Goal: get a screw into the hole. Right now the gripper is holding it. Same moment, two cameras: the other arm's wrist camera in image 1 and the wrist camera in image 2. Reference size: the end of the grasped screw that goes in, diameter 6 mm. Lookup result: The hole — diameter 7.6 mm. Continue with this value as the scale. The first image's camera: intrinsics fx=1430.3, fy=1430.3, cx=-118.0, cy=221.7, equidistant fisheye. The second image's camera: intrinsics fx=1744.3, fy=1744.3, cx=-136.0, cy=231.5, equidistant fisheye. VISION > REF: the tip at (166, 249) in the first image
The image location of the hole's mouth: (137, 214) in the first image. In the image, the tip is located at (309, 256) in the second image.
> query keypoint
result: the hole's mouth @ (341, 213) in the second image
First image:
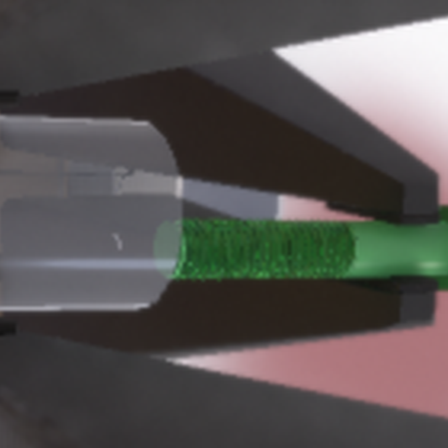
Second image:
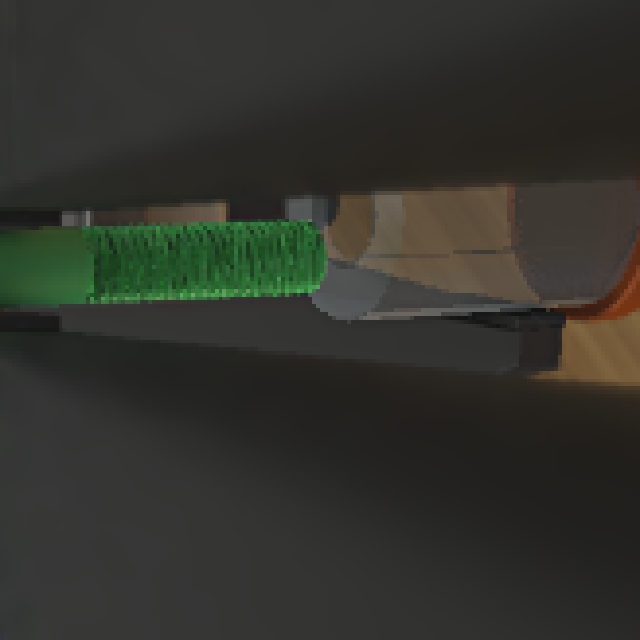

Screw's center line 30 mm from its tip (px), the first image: (409, 248)
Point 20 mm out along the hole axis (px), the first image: (311, 216)
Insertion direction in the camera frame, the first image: [-0.95, -0.01, -0.30]
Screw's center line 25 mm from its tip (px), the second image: (24, 268)
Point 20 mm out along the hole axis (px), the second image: (125, 219)
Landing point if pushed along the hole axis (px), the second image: (350, 254)
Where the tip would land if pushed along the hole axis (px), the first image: (130, 249)
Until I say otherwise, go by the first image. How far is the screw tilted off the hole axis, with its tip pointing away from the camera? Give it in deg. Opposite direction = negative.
0
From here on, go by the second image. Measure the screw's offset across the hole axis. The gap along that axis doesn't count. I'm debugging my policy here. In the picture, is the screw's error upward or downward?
Downward
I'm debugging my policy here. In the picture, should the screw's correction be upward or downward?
Upward
